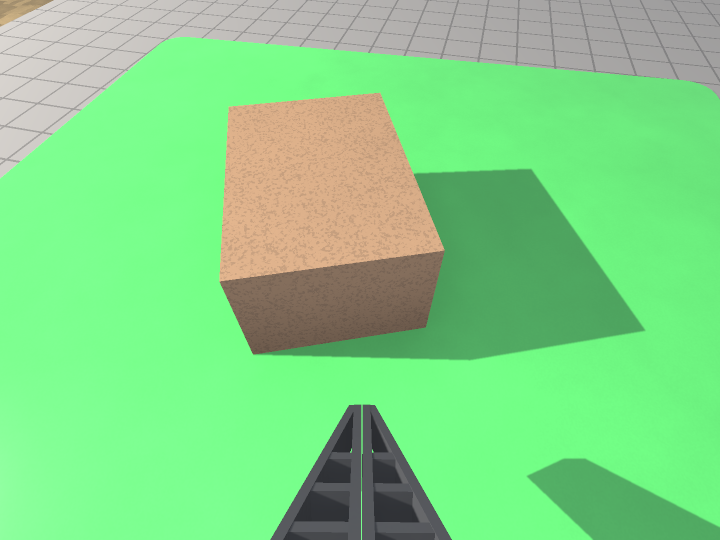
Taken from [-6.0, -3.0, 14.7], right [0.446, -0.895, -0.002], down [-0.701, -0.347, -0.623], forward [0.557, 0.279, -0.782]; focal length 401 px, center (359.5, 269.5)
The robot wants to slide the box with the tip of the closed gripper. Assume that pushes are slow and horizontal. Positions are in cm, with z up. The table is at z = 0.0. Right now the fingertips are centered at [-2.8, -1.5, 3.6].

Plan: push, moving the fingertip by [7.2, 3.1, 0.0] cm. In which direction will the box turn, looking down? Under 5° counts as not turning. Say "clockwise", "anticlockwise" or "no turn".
anticlockwise

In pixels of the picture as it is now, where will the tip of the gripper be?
[372, 219]

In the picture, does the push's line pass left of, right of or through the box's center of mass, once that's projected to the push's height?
Right of it
